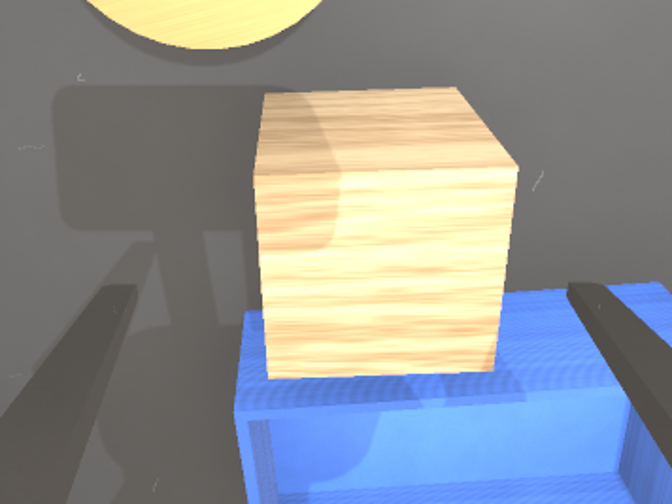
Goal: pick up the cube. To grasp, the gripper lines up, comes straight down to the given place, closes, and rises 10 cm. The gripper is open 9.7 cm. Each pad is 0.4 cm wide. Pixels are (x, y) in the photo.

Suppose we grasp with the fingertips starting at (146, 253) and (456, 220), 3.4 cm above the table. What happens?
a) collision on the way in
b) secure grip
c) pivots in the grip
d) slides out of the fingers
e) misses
a
